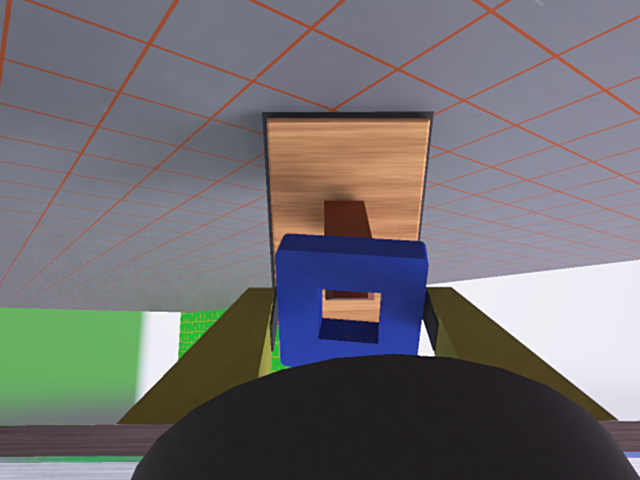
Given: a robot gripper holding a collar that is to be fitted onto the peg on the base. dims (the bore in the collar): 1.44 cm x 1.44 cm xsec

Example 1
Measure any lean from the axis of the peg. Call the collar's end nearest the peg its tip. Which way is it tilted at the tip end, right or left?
right
